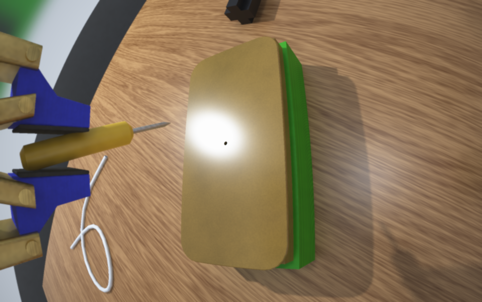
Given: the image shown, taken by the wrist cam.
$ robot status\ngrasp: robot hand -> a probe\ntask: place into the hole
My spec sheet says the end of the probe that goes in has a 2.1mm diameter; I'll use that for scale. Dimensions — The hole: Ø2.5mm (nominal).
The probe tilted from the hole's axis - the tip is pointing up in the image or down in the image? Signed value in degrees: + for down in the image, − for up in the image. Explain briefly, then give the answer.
Tip at (170, 122)
50 mm back along its center line: (54, 151)
If it were straight, that would be at (63, 76)
The difference has a component of 73.9 px down in the image
At about 3.01 px/mm, that's 73.9 / 3.01 = 24.6 mm
Its back end leans asin(24.6 / 50) = 29° that way, so its tip points up in the image
Final answer: -29
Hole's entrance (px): (225, 143)
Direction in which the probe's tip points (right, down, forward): [0.66, -0.24, 0.71]
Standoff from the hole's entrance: 43.5 mm
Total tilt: 29°
